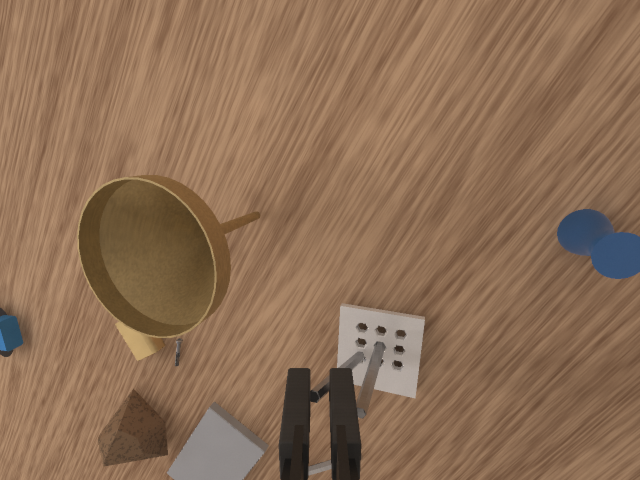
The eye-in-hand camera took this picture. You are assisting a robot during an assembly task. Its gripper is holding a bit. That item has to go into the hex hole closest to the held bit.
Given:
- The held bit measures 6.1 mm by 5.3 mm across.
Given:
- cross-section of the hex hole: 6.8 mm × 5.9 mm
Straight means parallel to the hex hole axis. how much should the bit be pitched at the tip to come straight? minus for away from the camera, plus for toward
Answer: +11°
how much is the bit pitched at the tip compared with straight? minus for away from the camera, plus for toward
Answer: -11°
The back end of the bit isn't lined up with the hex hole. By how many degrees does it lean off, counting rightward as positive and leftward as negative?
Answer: -11°
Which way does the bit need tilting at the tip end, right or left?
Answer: Left
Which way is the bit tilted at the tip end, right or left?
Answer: Right
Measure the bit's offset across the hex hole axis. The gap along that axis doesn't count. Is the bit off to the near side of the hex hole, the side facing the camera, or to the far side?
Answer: near
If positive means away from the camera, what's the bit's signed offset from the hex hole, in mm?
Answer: -2.2 mm
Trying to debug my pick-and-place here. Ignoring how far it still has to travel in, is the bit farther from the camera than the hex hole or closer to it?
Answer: Closer
